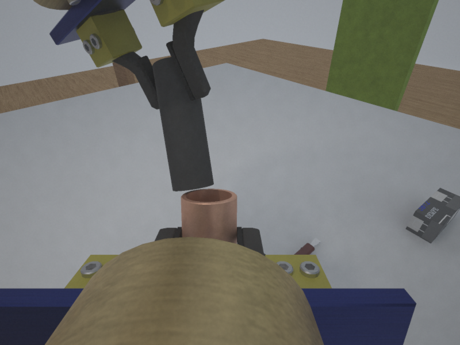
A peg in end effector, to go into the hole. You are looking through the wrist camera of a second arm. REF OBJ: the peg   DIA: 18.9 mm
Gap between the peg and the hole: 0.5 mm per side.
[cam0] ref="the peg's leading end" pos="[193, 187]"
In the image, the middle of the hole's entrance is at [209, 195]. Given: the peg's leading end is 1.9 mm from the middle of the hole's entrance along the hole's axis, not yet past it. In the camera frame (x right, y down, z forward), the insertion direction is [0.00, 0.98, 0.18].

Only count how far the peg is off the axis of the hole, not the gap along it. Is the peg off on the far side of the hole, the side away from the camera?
Yes
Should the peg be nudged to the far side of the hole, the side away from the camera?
No
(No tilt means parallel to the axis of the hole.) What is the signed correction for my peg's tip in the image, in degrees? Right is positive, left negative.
-8°
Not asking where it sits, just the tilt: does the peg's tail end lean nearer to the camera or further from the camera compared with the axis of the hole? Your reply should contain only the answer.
Further
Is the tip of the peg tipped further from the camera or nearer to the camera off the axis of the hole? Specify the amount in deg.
Nearer, 7°
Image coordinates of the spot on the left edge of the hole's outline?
[185, 195]
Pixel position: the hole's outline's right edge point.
[231, 194]
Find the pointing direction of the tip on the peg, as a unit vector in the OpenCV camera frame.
[0.14, 0.99, 0.07]
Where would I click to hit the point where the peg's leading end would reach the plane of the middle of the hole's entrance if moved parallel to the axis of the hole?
[193, 191]
